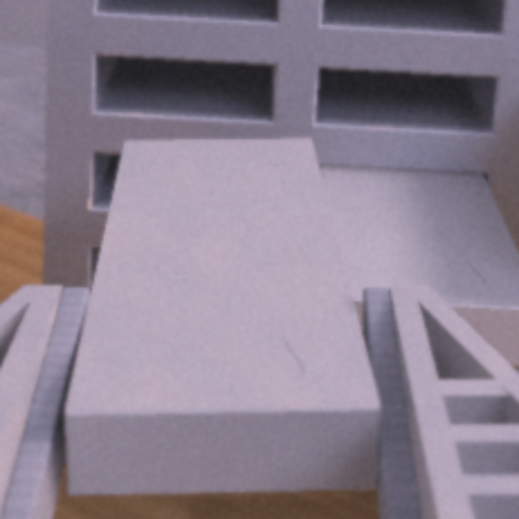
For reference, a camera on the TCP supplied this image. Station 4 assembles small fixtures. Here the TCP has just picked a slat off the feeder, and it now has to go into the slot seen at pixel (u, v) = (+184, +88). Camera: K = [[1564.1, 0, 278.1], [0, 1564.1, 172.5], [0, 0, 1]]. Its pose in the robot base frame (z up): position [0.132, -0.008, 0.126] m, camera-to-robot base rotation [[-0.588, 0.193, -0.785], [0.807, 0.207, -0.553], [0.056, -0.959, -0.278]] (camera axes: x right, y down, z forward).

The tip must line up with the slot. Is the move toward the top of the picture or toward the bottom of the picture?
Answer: Up
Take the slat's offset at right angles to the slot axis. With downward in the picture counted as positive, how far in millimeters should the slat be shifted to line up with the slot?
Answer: -5 mm
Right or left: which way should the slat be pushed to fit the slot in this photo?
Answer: It should be pushed to the left.
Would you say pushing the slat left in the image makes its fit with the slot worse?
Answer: No
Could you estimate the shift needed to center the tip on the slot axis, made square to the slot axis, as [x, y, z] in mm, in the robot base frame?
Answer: [2.9, -4.0, 4.8]
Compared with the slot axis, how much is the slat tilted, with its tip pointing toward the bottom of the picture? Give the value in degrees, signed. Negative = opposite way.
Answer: 1
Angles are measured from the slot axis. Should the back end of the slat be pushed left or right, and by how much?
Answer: Left, 2°
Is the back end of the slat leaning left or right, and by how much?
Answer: Right, 2°
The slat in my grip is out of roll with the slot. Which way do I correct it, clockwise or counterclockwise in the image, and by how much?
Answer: Clockwise, by 3°.
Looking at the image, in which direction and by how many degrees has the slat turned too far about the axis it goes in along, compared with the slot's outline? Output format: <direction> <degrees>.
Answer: counterclockwise 3
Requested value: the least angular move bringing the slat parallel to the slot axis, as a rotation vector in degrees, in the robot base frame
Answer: [-1, 1, -2]
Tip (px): x=218, y=165
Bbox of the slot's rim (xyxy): [94, 55, 275, 121]
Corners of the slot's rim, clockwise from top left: x=95, y=55, x=275, y=65, x=272, y=121, x=94, y=112
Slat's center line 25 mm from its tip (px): x=219, y=231
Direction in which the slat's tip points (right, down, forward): [-0.04, -0.26, 0.96]
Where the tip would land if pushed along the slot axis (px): x=223, y=129
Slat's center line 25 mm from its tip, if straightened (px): x=209, y=235
